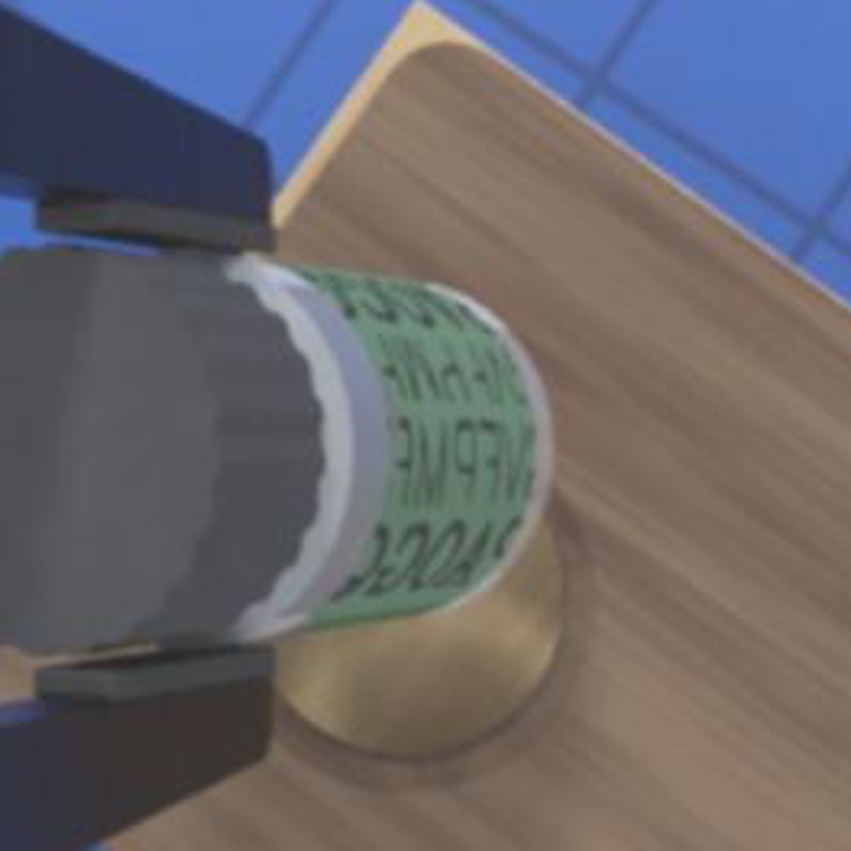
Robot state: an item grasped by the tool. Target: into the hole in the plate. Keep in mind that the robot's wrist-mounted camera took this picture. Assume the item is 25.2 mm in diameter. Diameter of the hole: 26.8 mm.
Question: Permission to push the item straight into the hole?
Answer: Not yet. Tilt the item's back end 29 degrees right, pivoting on its leading end. Move the item 12.8 mm toward the bottom of the picture. Then guide it straight in.
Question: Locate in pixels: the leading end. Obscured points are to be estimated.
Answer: (411, 449)
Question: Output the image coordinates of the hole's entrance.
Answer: (407, 604)
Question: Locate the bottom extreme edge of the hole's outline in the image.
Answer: (407, 768)
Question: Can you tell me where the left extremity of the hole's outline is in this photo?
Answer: (242, 604)
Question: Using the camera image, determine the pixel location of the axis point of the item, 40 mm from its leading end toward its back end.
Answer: (106, 449)
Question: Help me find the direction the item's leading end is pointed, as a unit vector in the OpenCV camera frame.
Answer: [0.47, 0.00, 0.88]
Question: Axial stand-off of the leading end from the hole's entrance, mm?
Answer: Unclear from nearly end-on: about 5 to 23 mm. A side view would settle it.
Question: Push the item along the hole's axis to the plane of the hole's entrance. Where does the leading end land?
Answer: (408, 446)
